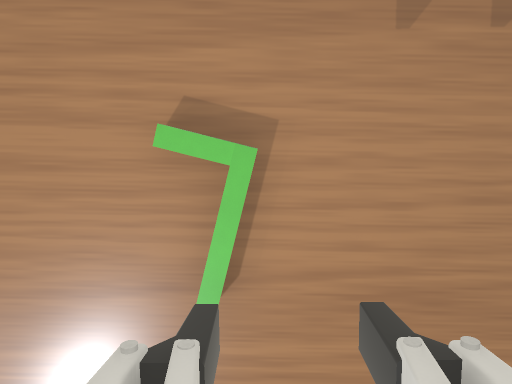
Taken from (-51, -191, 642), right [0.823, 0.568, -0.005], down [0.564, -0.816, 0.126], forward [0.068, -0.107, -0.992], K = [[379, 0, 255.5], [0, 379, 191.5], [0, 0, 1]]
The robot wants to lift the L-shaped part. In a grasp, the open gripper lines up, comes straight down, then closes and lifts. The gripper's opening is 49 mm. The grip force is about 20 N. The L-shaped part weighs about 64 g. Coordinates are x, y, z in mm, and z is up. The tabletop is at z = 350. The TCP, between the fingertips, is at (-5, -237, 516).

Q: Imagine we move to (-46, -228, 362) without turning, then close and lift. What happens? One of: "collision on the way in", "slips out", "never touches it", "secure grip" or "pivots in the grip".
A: secure grip
